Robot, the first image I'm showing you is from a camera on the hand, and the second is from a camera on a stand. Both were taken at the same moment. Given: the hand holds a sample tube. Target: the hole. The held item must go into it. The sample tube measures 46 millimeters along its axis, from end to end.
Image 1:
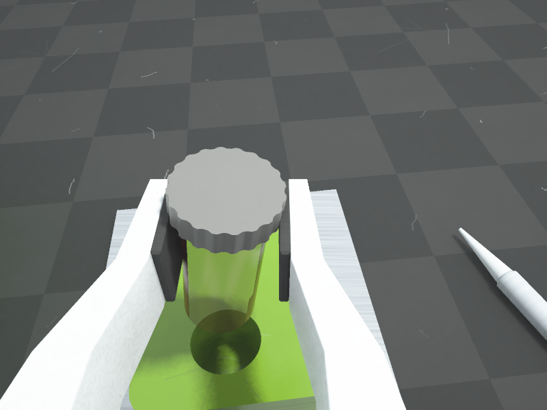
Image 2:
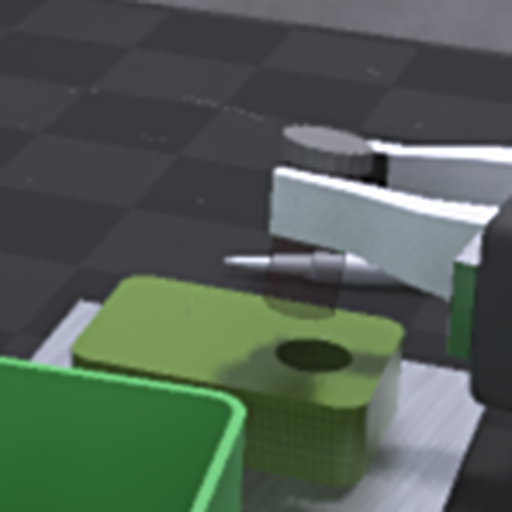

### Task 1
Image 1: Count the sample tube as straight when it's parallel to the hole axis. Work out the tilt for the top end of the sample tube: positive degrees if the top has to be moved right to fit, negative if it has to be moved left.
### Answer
-7°
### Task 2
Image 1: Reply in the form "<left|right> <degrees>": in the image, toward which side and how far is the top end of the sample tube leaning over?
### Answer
right 7
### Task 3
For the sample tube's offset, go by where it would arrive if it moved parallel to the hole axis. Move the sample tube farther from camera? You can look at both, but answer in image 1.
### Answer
No
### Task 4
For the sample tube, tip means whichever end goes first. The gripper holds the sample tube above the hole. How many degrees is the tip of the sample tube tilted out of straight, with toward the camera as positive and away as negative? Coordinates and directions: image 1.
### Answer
-6°
